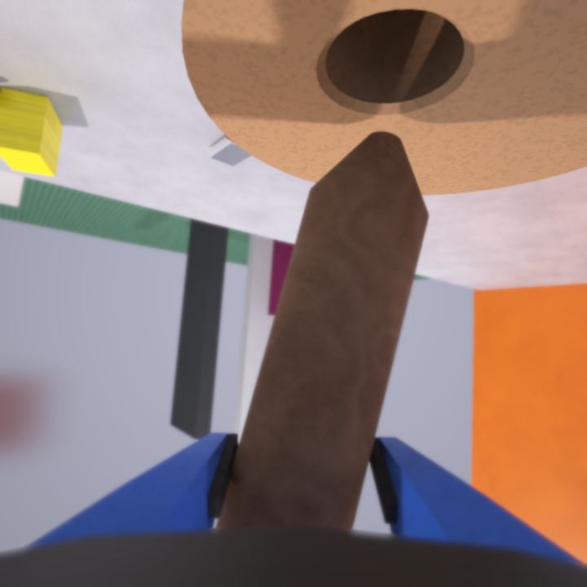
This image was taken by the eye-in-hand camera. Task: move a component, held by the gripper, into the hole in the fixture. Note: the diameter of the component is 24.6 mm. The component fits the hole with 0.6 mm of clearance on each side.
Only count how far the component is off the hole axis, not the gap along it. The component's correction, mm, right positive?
1 mm
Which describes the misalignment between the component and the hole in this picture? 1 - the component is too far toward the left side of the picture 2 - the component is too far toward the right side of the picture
1
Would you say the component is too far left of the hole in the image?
Yes
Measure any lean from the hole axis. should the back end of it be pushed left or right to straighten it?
right
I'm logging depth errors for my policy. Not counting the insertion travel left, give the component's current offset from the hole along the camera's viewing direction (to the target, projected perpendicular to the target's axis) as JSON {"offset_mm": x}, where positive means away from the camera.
{"offset_mm": 7}
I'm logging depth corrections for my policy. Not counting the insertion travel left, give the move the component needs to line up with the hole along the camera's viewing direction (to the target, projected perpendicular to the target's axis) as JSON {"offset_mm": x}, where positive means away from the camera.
{"offset_mm": -7}
